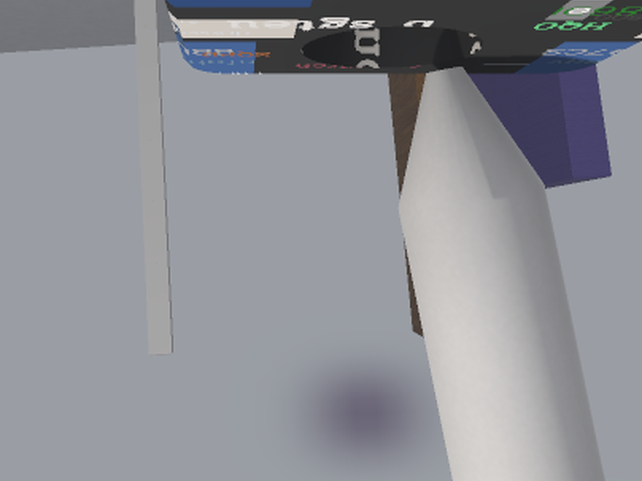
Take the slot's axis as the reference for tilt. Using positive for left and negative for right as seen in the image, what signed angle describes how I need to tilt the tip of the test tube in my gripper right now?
-9.0°
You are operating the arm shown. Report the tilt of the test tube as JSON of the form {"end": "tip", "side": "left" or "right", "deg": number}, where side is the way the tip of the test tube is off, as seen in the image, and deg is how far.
{"end": "tip", "side": "left", "deg": 9.0}
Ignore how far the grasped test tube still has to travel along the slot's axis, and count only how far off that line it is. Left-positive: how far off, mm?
-6.5 mm
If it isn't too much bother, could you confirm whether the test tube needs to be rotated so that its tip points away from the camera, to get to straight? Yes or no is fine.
Yes
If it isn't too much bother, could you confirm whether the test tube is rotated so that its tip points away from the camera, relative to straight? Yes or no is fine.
No
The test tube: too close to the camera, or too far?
Too far
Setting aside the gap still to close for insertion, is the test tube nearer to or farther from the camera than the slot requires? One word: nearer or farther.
farther
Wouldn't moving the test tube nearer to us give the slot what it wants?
Yes
